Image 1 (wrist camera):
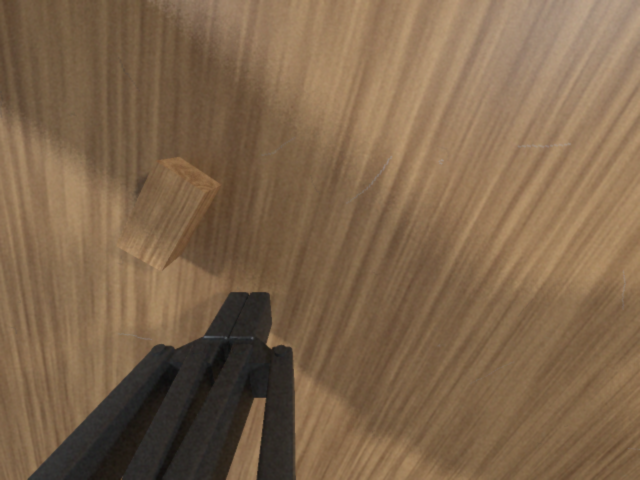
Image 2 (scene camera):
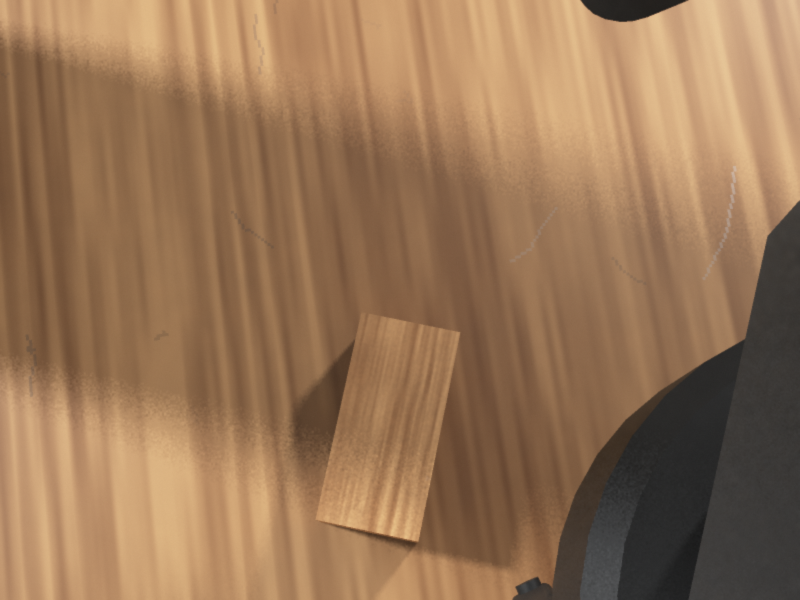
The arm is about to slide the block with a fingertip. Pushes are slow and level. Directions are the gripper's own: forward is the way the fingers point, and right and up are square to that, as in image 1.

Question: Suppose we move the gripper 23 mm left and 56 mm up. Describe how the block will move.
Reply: It slides, and turns counterclockwise by about 35° (seen from above).

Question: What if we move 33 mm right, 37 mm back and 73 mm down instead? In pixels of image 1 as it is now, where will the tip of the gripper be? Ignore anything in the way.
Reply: (313, 476)

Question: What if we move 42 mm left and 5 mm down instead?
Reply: (174, 315)
